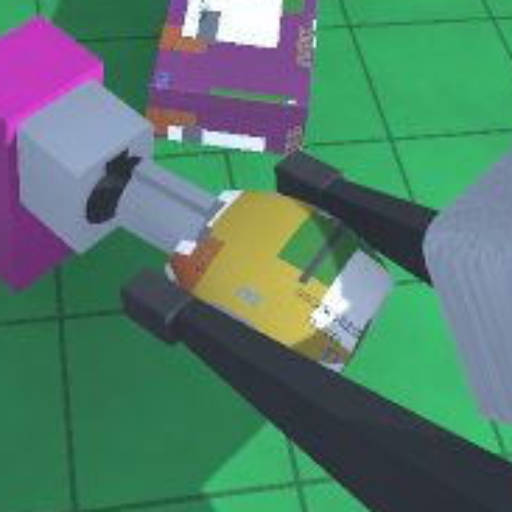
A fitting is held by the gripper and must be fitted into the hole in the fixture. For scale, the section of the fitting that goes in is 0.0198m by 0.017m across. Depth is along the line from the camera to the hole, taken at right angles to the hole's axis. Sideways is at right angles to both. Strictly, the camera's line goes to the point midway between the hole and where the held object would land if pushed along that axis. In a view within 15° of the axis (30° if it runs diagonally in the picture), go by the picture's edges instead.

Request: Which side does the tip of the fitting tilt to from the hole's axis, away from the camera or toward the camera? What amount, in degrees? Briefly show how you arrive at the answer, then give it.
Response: If it were straight, the fitting would be seen about 63° from end-on
It's seen about 71° from end-on
Its tail end leans 71 - 63 = 8° away from the camera, so its tip points toward the camera
So: 8° toward

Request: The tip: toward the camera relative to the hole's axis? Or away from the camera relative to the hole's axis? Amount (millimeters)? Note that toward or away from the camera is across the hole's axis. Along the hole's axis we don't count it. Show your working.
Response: Tip at (134, 192), hole at (115, 190)
Gap along the axis ≈ 7.2 mm
Pushed straight in, it lands at (114, 176)
Its miss has a component of 9.6 px toward the camera
Scale that way ≈ 1.87 px/mm
Offset = 9.6 / 1.87 = 5.1 mm
So: 5.1 mm toward

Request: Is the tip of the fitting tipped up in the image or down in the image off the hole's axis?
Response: Down

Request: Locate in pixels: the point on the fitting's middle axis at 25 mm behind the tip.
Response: (221, 241)

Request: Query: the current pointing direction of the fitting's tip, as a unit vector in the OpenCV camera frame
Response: [-0.86, -0.41, 0.31]

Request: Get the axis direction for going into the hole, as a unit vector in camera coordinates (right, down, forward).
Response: [-0.74, -0.50, 0.46]
